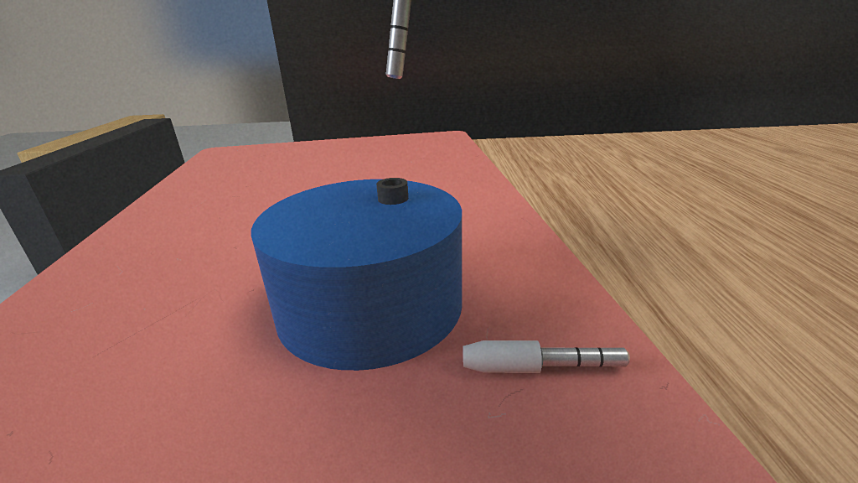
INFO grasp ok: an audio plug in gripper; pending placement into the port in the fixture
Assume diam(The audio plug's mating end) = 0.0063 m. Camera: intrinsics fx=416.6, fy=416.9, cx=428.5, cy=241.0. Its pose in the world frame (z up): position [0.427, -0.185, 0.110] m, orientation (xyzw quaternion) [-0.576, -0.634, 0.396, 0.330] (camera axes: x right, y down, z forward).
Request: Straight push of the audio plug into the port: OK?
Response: No. Tilt the audio plug's top 11.1° to the left and 8.4° toward the viewer, pivoting on its tip. Shift the audio plug 4.0 mm to the left and 2.7 mm toward the viewer. Then guide it straight in.
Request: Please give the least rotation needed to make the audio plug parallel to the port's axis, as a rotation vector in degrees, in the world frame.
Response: [9, 10, 0]
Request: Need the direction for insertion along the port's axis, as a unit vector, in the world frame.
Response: [0.00, 0.00, -1.00]
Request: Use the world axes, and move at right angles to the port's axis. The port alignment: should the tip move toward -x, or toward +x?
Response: +x
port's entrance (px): [391, 182]
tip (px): [393, 78]
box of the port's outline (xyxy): [384, 180, 399, 185]
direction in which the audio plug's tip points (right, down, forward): [-0.14, 0.94, 0.32]
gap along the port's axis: 40.5 mm
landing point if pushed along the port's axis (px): [401, 180]
